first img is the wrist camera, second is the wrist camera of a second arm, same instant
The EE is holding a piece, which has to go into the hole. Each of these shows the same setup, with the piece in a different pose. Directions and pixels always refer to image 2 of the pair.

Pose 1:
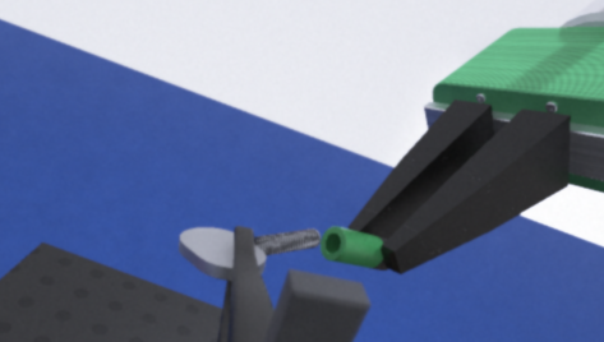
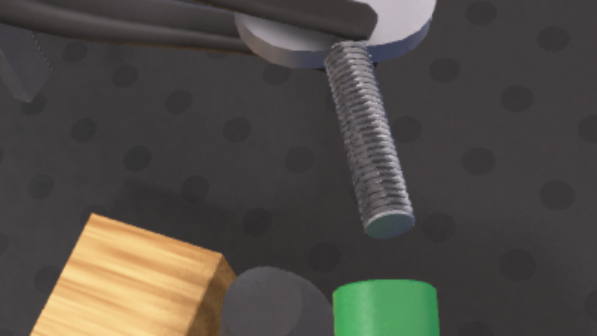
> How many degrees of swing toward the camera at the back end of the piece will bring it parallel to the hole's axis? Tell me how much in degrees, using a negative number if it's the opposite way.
+13
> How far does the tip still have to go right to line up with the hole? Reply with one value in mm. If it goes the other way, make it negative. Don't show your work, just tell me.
-1.4
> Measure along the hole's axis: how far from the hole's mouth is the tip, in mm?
9.6 mm

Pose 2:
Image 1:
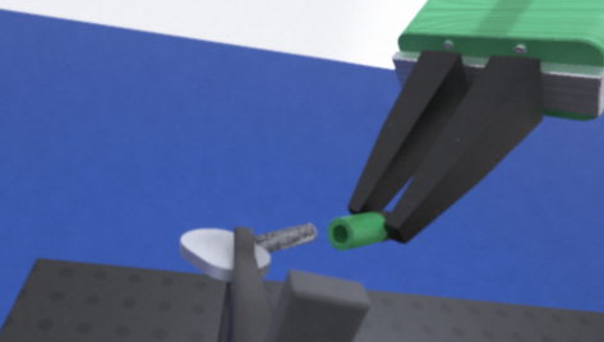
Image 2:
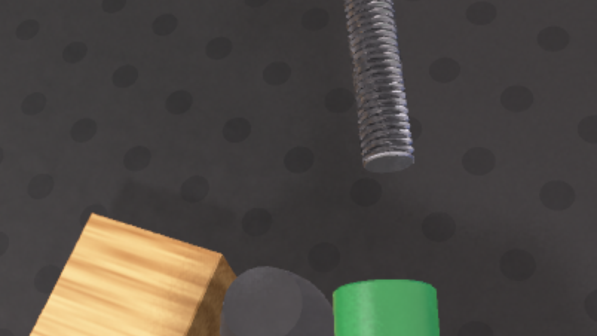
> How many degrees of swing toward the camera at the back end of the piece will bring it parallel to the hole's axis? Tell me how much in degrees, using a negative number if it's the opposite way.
+1
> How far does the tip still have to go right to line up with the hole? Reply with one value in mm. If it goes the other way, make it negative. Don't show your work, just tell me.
-1.9
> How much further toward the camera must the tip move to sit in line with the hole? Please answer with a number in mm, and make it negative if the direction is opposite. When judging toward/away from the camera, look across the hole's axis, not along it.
-2.4
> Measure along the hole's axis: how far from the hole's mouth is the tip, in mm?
18.6 mm

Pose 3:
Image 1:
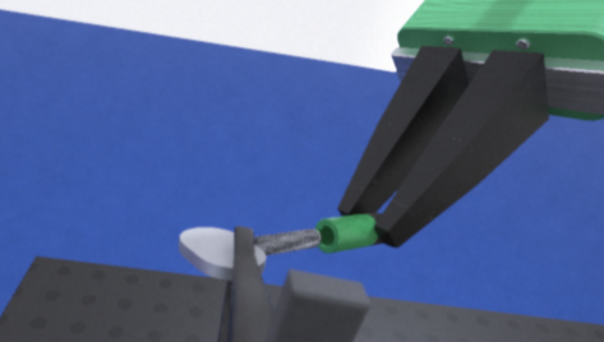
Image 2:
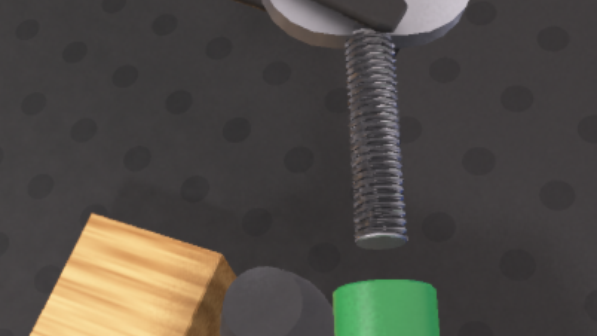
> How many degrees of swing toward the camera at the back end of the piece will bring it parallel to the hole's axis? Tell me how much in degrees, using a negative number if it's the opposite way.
0
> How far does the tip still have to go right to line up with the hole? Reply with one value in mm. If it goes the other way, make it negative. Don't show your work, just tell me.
0.0
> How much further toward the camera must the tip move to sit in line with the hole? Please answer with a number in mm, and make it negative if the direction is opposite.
0.0
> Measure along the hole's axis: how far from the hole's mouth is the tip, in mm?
7.1 mm
